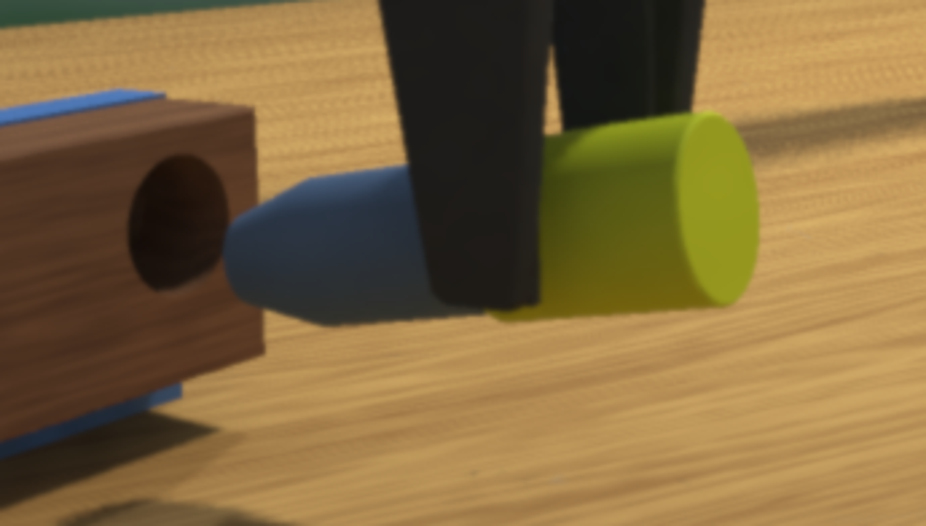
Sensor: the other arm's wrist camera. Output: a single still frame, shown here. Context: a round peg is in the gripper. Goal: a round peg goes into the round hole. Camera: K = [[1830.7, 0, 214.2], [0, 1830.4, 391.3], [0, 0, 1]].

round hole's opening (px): (179, 225)
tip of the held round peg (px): (252, 259)
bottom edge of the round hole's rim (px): (168, 295)
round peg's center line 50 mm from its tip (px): (537, 229)
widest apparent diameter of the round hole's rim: 143 px
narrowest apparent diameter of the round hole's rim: 100 px
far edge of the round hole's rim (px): (228, 233)
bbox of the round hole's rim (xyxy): [127, 153, 229, 296]
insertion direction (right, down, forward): [-0.71, -0.17, 0.68]
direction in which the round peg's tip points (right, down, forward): [-0.77, 0.04, 0.64]
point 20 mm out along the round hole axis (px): (269, 239)
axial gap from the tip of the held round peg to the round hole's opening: 19.4 mm
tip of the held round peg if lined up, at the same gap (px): (266, 239)
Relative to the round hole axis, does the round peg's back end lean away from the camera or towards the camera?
away
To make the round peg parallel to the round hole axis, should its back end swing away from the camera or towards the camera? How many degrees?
towards, 4°
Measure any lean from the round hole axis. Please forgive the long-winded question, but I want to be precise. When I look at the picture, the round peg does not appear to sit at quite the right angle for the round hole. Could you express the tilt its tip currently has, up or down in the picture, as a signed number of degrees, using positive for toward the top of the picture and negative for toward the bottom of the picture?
-12°
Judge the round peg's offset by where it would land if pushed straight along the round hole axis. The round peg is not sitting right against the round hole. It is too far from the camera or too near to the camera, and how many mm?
Too near to the camera, by 2.5 mm.
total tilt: 13°
